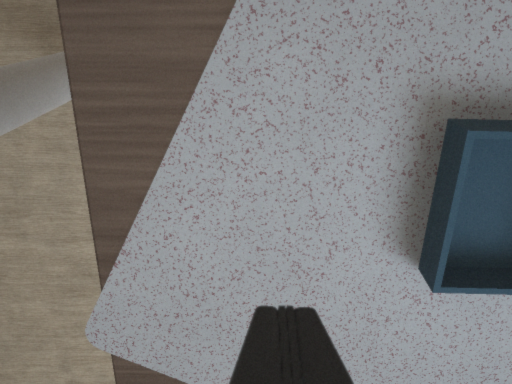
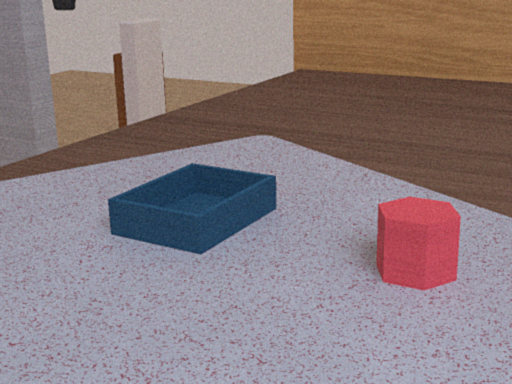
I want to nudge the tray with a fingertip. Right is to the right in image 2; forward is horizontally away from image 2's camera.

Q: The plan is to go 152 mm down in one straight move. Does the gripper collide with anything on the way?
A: Yes
